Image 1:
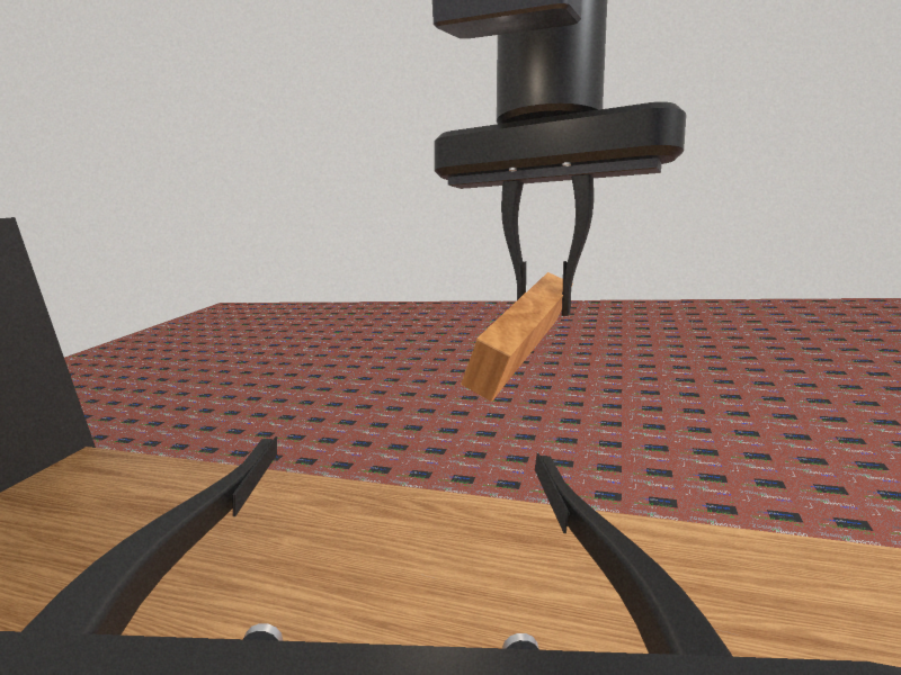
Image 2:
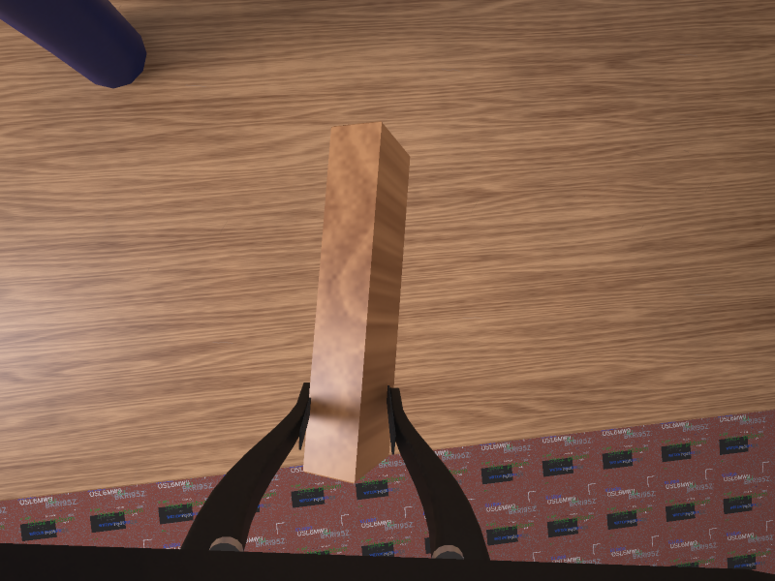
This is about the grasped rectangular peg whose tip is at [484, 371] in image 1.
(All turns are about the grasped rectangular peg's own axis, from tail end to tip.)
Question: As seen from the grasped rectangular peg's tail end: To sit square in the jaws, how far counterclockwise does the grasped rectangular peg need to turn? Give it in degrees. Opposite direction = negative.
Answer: -25
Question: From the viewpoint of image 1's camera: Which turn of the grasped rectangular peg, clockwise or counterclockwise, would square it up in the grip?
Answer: Counterclockwise
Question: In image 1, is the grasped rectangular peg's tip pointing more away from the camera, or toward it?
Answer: Toward
